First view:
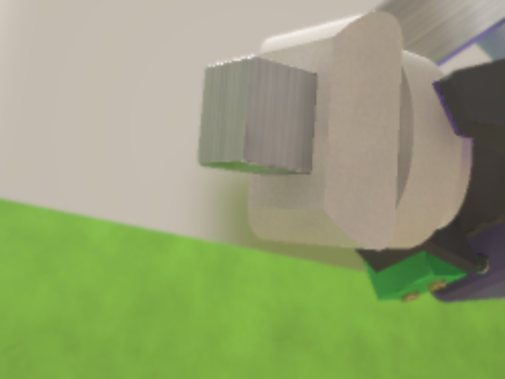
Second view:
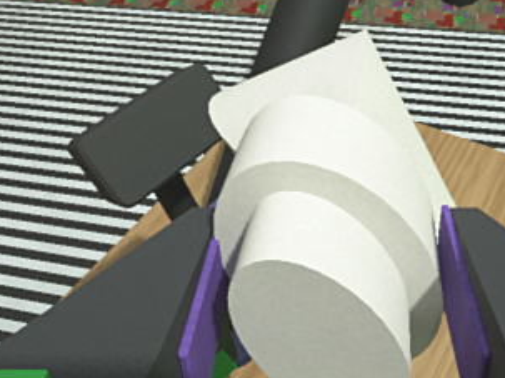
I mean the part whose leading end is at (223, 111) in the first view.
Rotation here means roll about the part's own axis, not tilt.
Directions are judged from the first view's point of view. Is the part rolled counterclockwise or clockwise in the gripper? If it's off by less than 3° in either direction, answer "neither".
clockwise
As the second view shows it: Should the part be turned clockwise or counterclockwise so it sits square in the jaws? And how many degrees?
clockwise, 27°
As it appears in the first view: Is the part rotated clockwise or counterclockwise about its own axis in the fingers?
clockwise
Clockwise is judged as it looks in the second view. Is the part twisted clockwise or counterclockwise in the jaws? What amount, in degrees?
counterclockwise, 27°
